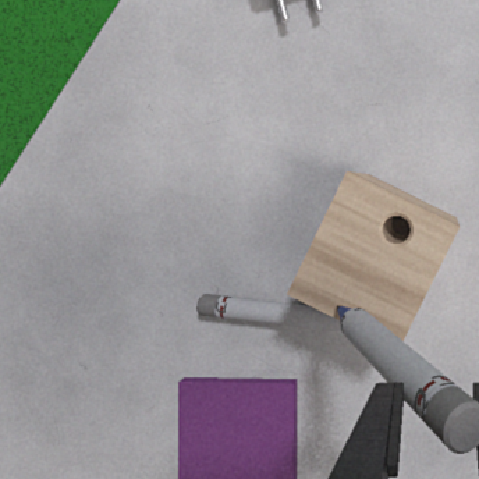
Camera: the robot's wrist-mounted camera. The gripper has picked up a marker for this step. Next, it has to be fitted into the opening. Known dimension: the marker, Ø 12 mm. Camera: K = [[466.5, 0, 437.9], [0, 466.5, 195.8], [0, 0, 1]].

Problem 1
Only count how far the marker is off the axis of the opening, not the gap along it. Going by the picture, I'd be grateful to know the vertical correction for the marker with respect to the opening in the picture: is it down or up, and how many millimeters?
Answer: Up, 33 mm

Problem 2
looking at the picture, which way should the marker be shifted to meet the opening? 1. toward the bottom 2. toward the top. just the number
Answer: 2

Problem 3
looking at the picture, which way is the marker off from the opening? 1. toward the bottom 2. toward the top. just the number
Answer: 1

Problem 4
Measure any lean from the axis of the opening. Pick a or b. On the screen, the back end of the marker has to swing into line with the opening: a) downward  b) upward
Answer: b

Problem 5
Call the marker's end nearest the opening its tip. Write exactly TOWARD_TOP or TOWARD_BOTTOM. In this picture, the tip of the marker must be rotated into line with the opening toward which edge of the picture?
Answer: TOWARD_BOTTOM

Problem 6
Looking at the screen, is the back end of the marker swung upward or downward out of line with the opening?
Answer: downward

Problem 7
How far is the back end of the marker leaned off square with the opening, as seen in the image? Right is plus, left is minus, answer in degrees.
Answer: 28.7°

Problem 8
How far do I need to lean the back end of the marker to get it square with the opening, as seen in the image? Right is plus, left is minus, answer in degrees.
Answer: -28.7°

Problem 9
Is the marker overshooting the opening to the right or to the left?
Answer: left
